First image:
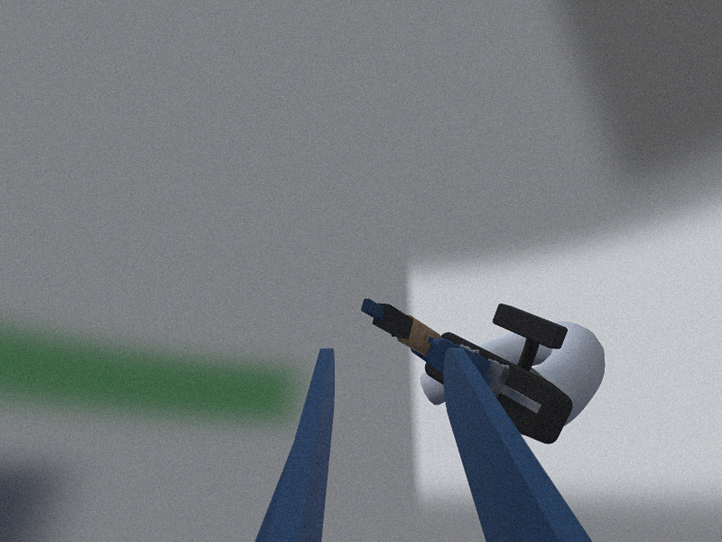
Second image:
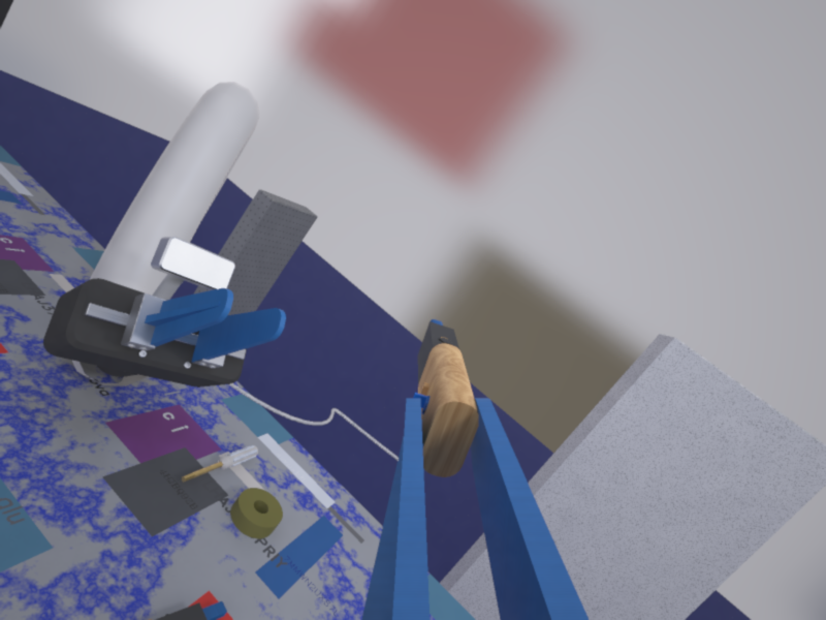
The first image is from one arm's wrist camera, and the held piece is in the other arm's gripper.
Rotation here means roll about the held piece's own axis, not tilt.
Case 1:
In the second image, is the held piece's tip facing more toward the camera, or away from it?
Away
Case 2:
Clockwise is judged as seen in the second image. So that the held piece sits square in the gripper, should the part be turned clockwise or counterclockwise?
Counterclockwise
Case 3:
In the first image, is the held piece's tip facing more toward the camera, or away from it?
Toward
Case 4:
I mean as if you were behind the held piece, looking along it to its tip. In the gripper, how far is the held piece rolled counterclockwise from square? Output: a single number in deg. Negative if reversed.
-18
